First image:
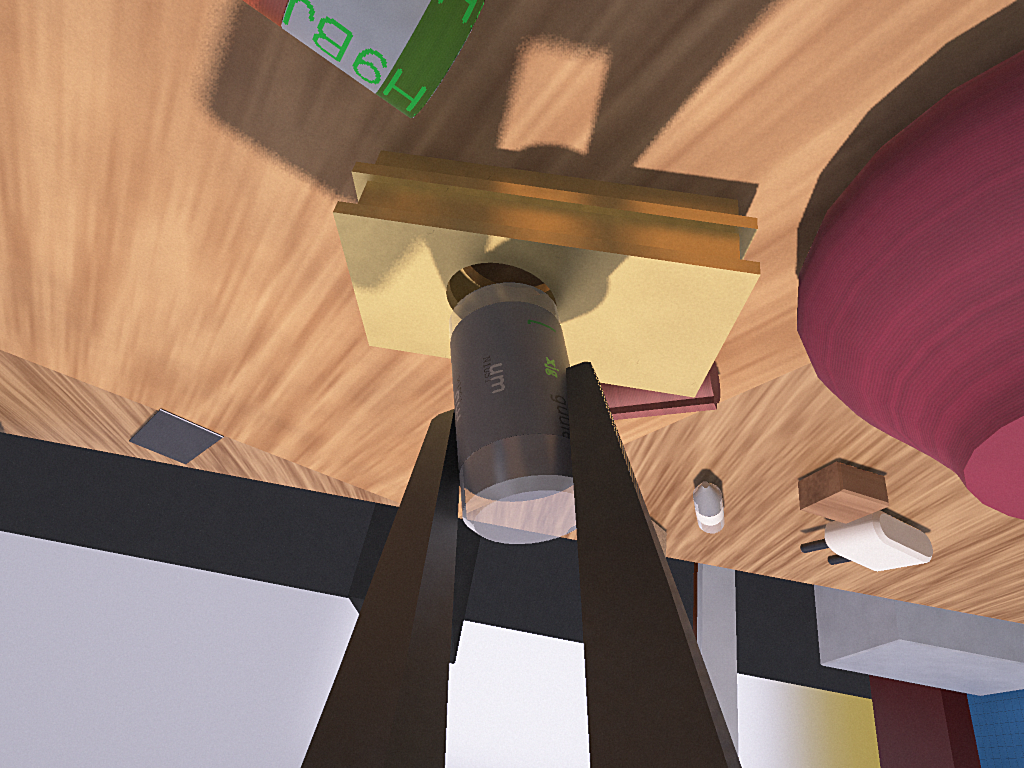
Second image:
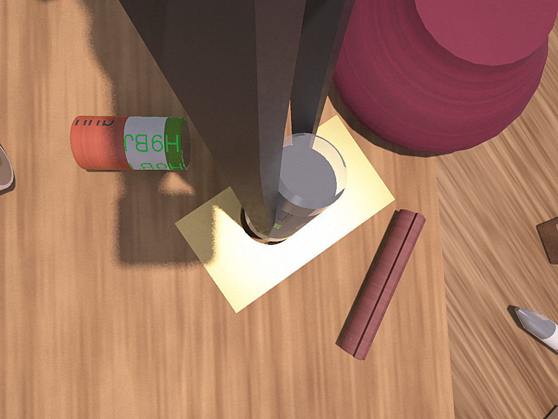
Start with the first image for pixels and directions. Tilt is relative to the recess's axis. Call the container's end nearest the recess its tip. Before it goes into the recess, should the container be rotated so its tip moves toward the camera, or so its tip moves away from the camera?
It should be rotated so its tip moves toward the camera.
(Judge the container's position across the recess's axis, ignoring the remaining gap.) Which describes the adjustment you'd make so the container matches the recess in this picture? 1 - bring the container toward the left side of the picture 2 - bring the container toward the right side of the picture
1
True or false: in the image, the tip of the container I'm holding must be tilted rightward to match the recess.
True
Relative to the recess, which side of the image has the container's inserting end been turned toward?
Left
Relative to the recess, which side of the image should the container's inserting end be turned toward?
Right
